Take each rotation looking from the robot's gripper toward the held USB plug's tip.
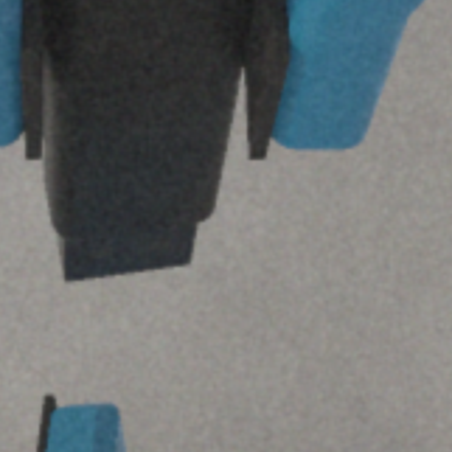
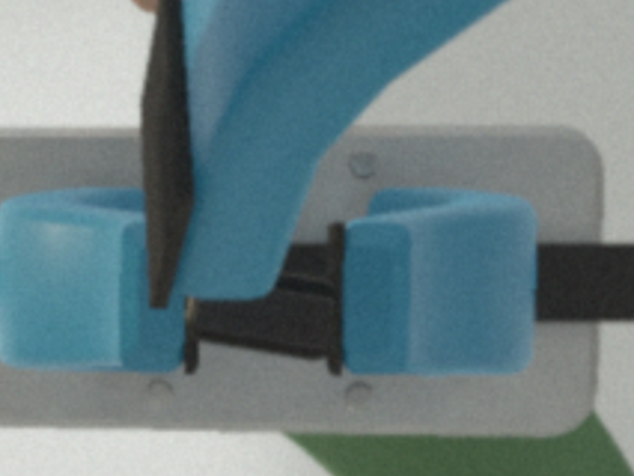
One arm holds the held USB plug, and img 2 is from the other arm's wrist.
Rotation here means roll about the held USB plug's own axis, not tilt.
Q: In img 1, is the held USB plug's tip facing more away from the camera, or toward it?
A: Away
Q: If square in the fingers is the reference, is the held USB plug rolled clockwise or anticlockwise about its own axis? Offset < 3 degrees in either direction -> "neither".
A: Anticlockwise
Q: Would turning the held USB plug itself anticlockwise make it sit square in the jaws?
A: No
